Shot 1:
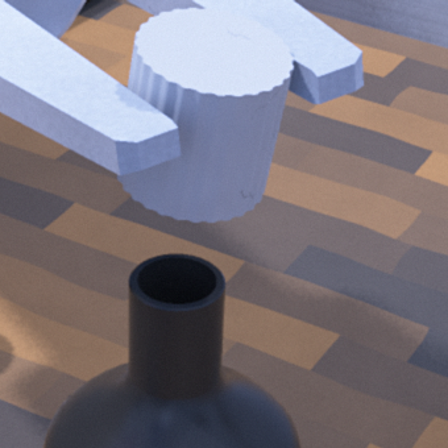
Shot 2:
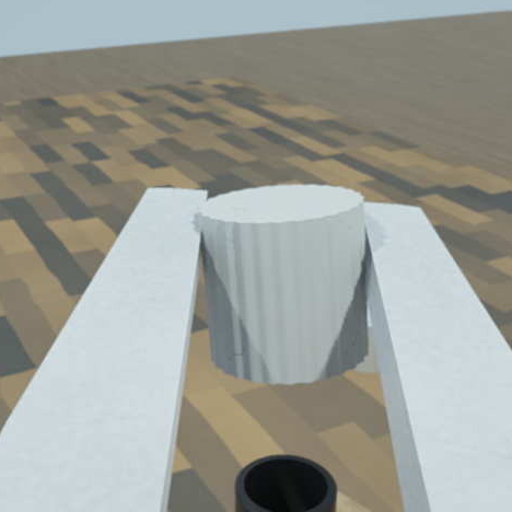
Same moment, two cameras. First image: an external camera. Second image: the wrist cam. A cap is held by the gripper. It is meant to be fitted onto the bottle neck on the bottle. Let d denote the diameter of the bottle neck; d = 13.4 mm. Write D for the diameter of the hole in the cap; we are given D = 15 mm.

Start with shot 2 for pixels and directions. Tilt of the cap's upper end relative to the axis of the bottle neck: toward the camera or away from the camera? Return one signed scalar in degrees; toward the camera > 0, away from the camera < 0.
-7
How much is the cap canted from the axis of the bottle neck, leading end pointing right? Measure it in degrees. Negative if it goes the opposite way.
5
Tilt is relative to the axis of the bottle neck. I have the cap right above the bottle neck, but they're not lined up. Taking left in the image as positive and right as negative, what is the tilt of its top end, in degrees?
5°
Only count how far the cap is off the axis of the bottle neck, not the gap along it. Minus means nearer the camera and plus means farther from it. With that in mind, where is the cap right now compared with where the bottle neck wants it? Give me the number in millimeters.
+2.8 mm
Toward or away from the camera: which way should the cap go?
Toward the camera
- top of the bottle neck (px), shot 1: (177, 280)
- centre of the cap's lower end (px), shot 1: (190, 175)
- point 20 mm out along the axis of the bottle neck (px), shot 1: (180, 155)
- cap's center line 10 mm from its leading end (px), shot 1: (202, 111)
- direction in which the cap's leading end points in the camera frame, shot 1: [-0.14, 0.74, 0.66]
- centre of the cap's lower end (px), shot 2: (289, 350)
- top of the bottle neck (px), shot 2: (285, 484)
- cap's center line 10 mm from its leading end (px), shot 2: (284, 274)
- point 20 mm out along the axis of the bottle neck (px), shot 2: (289, 351)
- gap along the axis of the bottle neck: 18.5 mm
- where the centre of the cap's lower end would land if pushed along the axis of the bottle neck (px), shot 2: (285, 471)
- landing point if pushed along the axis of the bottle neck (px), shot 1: (186, 291)
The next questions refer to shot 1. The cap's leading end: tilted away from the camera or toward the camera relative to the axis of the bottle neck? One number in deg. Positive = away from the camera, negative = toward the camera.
4
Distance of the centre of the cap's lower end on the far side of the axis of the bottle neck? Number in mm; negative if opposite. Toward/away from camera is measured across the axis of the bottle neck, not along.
-2.4
